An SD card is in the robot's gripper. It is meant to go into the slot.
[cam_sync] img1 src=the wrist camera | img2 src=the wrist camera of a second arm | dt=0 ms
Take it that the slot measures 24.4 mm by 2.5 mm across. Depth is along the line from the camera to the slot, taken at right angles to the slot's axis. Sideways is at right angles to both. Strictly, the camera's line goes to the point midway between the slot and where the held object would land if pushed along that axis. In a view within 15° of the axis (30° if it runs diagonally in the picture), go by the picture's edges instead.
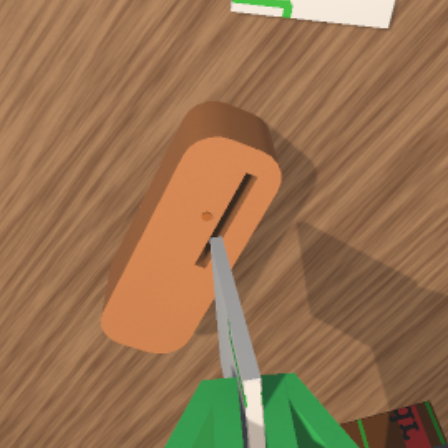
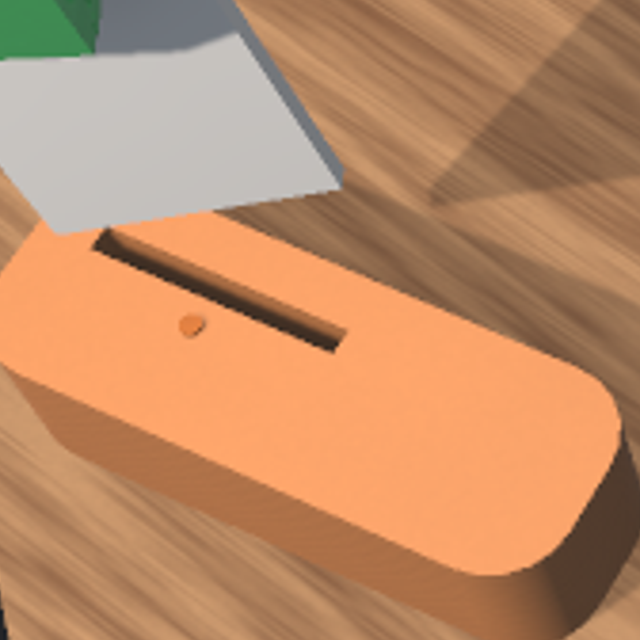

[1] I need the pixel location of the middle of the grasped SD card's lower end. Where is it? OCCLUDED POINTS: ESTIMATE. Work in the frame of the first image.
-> x=220, y=298
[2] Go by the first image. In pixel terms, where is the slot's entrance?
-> x=225, y=222
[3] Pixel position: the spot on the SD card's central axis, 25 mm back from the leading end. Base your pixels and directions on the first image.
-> x=247, y=418
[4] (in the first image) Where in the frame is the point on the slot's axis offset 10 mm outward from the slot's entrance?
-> x=228, y=258
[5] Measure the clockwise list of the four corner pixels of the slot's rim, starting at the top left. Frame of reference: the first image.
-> x=246, y=172, x=257, y=177, x=205, y=268, x=194, y=264
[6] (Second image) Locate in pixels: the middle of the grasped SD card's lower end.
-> x=200, y=203
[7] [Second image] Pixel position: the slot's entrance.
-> x=218, y=289
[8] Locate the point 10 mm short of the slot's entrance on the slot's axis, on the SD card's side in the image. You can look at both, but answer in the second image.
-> x=183, y=226
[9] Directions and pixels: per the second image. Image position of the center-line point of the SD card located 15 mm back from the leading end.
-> x=111, y=82
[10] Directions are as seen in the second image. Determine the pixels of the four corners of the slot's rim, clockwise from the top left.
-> x=106, y=226, x=348, y=330, x=332, y=354, x=89, y=248
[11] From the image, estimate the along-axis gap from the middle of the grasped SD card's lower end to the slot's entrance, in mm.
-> 16 mm
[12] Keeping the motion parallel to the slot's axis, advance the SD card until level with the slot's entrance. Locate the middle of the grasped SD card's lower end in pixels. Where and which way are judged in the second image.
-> x=255, y=306
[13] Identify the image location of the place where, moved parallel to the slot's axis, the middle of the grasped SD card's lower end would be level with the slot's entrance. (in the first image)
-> x=216, y=236
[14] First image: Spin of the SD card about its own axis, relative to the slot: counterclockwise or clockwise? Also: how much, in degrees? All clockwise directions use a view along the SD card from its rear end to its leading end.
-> Counterclockwise, 29°
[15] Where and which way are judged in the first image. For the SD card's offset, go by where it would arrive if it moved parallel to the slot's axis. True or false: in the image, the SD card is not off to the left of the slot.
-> False
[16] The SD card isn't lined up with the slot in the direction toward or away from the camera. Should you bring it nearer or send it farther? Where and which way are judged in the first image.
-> Nearer
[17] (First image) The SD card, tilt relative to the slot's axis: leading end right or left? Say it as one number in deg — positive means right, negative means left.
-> -6
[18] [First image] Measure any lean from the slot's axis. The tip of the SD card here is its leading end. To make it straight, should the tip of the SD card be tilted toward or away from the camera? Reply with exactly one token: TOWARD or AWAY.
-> TOWARD
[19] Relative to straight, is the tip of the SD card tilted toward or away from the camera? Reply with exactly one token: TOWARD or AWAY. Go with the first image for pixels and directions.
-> AWAY
